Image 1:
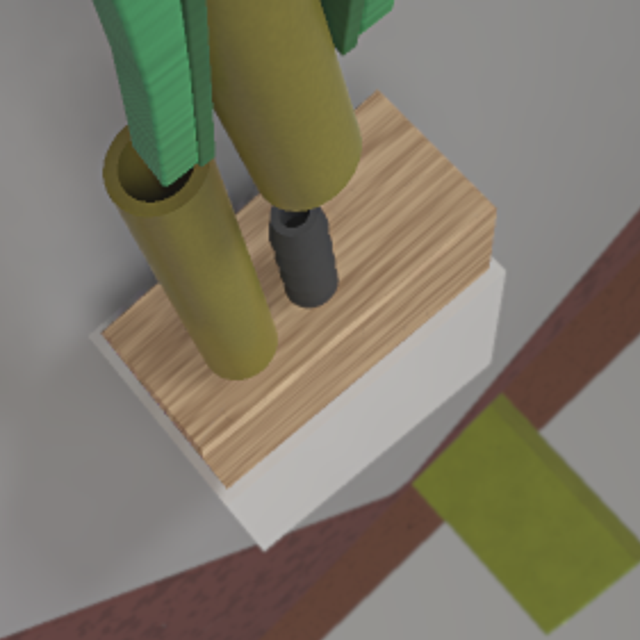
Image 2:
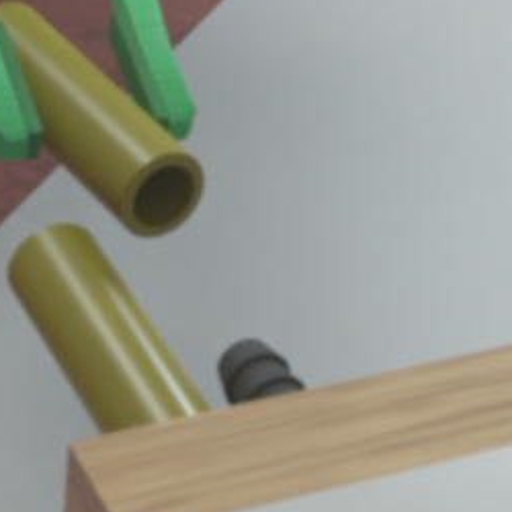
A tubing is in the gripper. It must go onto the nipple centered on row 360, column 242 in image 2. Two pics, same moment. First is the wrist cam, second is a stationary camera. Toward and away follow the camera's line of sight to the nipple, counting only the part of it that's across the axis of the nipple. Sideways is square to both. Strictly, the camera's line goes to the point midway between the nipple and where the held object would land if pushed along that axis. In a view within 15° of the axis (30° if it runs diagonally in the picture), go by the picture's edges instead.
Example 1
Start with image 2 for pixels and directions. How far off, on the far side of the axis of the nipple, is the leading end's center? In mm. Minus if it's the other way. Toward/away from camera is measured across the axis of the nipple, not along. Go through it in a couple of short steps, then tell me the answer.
Image 2: leading end at x=163, y=196, nipple at x=242, y=360
Image 1: leading end at x=306, y=156, nipple at x=294, y=212
Let g be the gap along the axis, d the offset away from image 2's camera, and s the offset to the right in image 2
s ≈ 4.9 mm
In image 2 it looks 28.0 mm out along the axis: 0.73 g - 0.68 d + 0.01 s = 28.0
In image 1 it looks 6.1 mm out along the axis: 0.57 g + 0.82 d - 0.1 s = 6.1
Solving: g = 27.8 mm, d = -11.3 mm
Final answer: -11.3
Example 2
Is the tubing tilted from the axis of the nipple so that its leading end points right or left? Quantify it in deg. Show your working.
Leading end at x=163, y=196
30 mm back along its center line: x=70, y=107
If it were straight, that would be at x=91, y=98
The difference has a component of 22.8 px left
At about 6.01 px/mm, that's 22.8 / 6.01 = 3.8 mm
Its back end leans asin(3.8 / 30) = 7° that way, so its leading end points right
Final answer: 7° right
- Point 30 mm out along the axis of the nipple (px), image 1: x=260, y=80
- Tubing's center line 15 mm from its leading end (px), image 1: x=274, y=81
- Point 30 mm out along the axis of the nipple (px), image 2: x=163, y=249
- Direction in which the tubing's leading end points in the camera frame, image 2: [0.50, 0.47, -0.73]
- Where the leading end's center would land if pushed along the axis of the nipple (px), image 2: x=238, y=299
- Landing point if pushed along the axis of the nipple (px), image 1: x=329, y=267
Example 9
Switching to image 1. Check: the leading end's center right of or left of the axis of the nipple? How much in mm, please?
3.7 mm right
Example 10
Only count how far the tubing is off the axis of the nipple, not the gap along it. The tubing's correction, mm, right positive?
-3.7 mm
